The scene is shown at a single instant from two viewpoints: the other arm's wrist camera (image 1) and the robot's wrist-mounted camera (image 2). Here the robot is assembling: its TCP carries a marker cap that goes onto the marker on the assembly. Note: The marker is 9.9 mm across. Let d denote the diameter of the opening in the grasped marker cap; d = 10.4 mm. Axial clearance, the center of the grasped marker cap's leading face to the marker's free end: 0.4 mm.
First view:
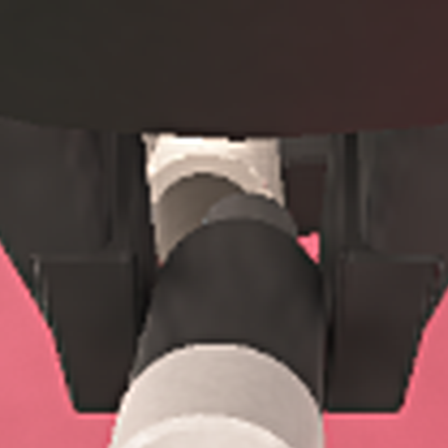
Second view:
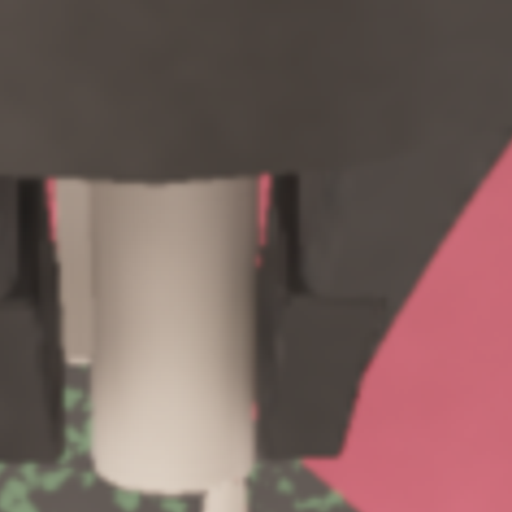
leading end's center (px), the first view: (205, 230)
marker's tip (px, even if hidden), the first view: (253, 210)
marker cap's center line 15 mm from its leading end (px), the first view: (217, 181)
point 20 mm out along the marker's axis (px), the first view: (263, 138)
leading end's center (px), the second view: (173, 464)
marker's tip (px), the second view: (226, 477)
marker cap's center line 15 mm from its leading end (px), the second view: (172, 288)
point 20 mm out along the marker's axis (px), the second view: (231, 237)
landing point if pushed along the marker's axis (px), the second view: (173, 469)
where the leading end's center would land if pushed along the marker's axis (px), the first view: (205, 232)

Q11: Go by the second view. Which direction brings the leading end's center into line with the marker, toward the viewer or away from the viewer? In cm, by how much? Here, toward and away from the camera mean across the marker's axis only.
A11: 0.16 cm toward

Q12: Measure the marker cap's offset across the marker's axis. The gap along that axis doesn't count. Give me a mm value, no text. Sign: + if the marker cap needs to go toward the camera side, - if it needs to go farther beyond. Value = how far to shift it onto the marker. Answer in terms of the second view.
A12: 1.6

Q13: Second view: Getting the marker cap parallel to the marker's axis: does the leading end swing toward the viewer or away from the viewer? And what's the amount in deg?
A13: 2° away

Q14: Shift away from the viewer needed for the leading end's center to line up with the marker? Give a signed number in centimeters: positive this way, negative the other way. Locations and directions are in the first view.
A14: -0.29

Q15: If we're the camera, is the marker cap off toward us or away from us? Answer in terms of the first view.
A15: away from us

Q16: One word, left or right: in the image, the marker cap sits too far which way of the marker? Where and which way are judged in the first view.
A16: left

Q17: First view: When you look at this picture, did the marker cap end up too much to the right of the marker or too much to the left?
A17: left
